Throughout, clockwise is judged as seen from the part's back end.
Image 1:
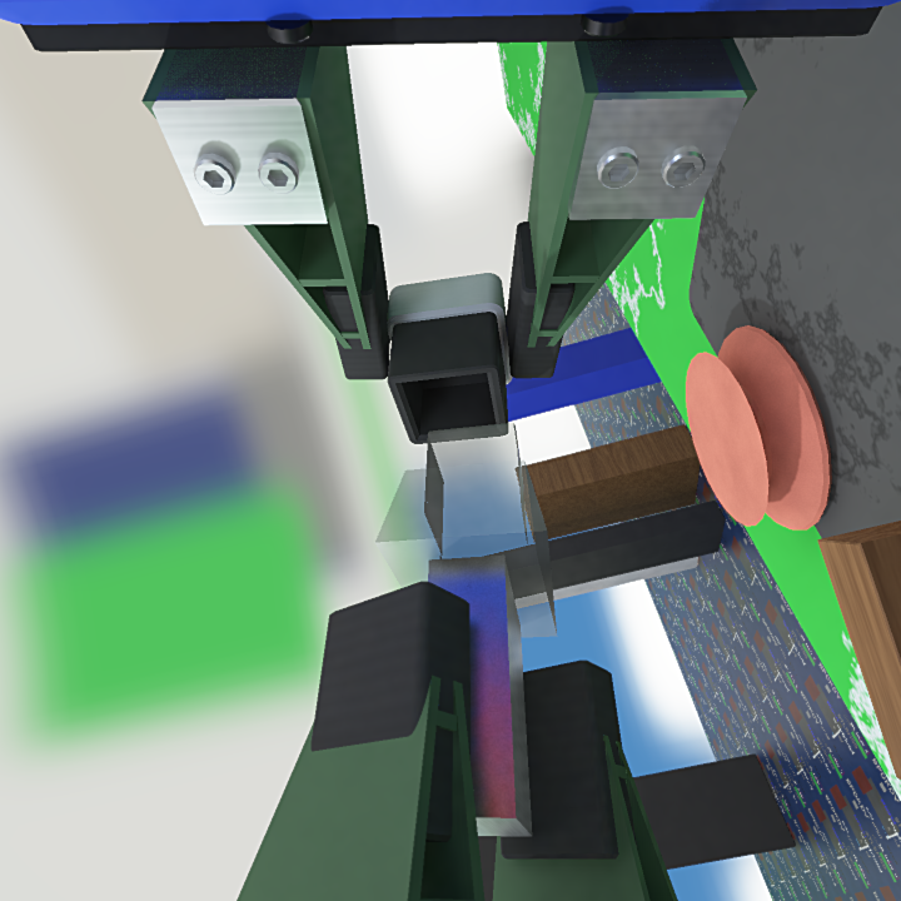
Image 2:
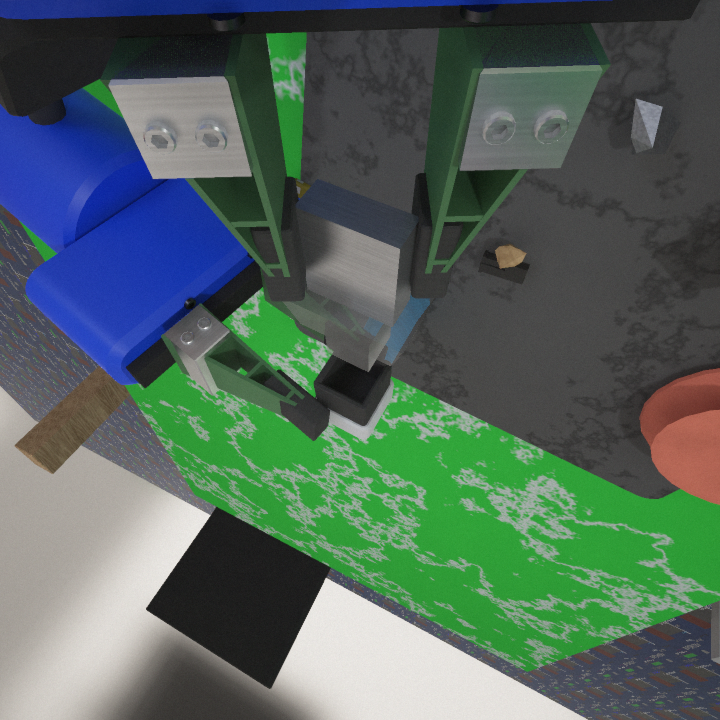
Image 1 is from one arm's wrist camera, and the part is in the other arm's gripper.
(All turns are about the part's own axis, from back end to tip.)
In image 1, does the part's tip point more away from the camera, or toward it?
away
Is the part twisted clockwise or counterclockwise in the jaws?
clockwise
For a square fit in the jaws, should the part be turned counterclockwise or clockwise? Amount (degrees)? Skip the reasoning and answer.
30 degrees counterclockwise
